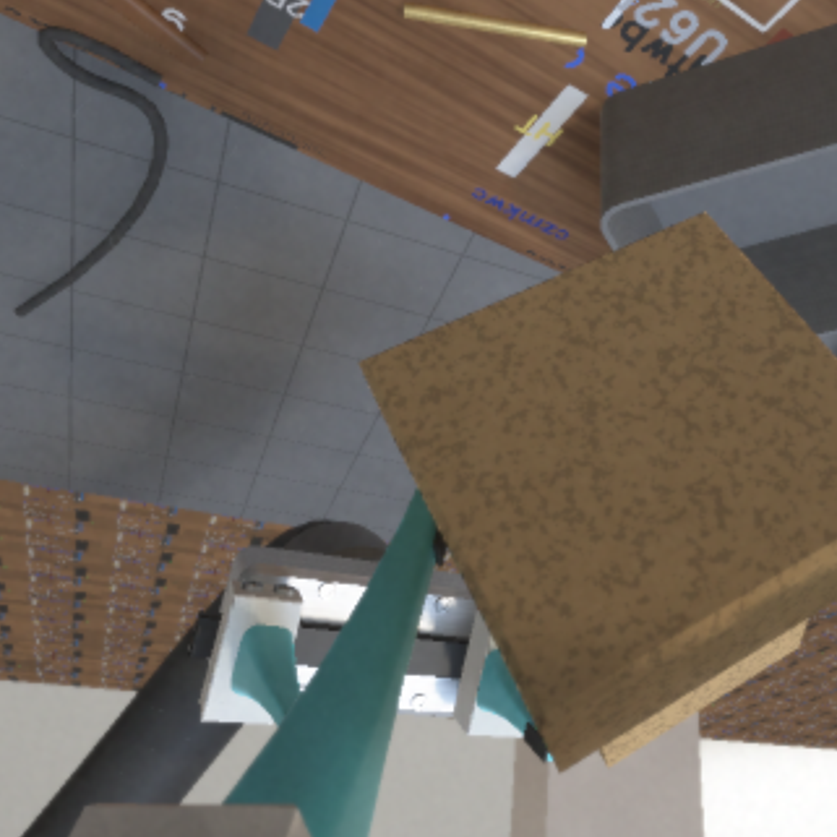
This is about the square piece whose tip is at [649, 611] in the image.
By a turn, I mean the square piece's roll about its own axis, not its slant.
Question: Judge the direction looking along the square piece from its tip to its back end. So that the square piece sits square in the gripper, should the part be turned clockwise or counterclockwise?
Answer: Counterclockwise
